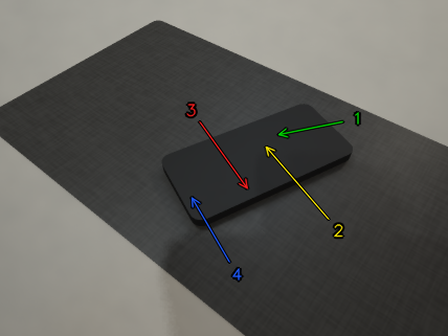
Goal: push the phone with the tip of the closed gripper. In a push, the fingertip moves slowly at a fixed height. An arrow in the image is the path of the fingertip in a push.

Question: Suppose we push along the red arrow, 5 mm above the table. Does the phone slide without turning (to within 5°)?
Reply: No
